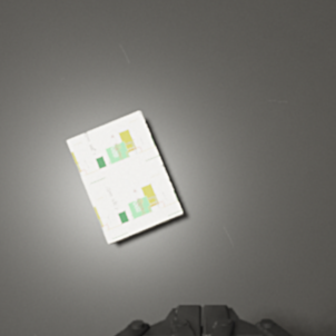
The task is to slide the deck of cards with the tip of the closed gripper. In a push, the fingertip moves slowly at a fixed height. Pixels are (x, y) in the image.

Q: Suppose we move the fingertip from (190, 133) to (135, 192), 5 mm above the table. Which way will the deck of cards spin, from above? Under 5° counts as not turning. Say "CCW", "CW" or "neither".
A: CW
